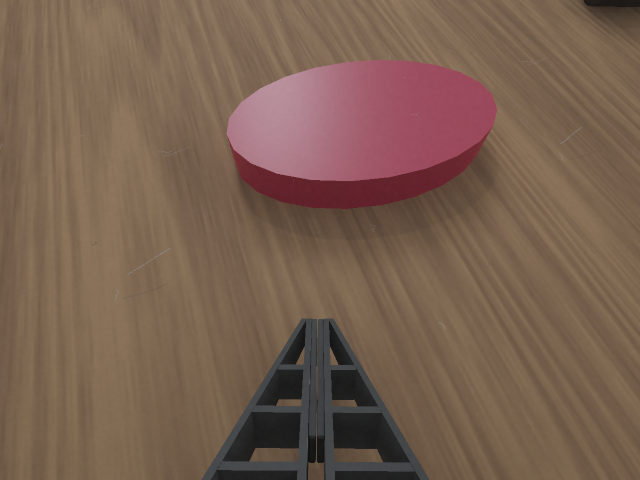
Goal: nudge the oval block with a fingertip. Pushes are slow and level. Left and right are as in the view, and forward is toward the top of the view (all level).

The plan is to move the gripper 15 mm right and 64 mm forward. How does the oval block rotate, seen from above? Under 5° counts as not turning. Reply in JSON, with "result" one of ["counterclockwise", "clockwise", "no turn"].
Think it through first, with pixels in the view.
The push goes from (317, 329) to (358, 157).
In the view, it goes mostly up.
The center of mass is at (362, 130). Projected to the push's height, it's at (363, 123).
The push's line passes through the center of mass.
Pushing up, through the center of mass, slides it with almost no turn.
Answer: {"result": "no turn"}
